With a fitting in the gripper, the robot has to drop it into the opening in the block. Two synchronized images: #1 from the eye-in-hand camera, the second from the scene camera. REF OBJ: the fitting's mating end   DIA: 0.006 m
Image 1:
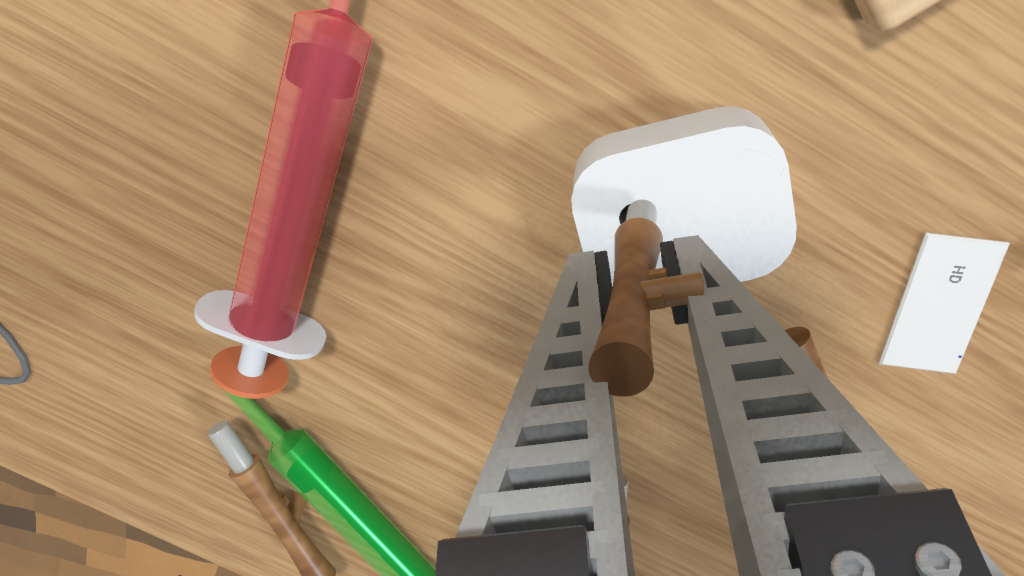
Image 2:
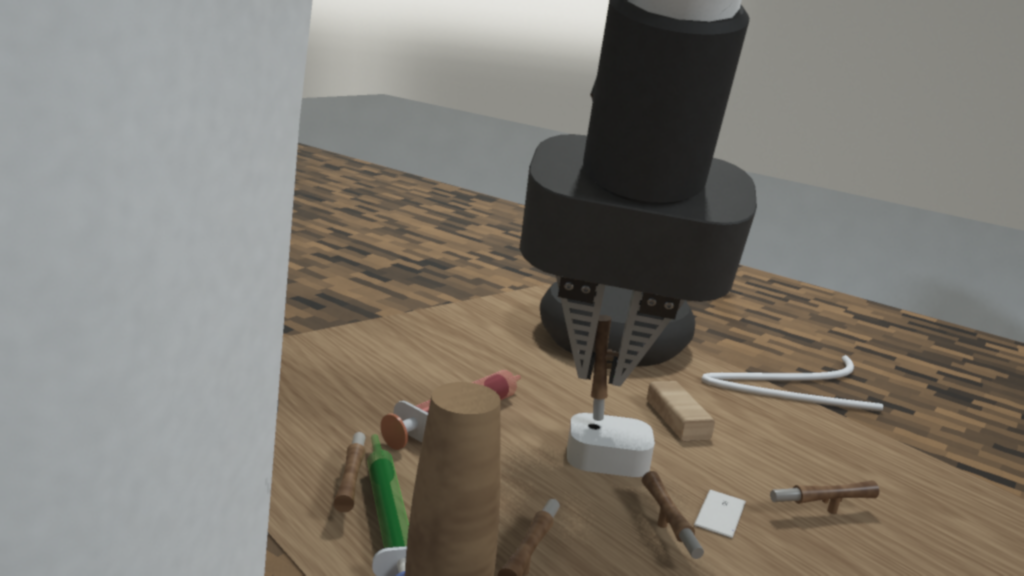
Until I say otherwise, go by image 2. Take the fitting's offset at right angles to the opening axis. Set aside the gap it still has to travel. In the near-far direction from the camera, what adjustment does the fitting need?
Move it nearer the camera.
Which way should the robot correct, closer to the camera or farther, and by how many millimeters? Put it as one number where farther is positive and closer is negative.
-3 mm
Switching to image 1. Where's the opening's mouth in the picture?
[635, 218]
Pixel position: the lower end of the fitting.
[642, 212]
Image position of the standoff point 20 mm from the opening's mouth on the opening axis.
[639, 258]
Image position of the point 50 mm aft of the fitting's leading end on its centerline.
[624, 342]
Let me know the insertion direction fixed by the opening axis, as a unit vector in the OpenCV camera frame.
[0.10, -0.45, 0.89]
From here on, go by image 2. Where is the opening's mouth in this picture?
[594, 426]
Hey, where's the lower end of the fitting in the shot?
[598, 418]
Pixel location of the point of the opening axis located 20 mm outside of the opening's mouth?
[599, 392]
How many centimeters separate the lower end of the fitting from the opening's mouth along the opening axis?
0.4 cm
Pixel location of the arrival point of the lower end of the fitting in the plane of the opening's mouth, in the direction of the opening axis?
[597, 424]
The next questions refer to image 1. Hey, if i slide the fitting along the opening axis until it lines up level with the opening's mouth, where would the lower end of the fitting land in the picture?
[641, 205]
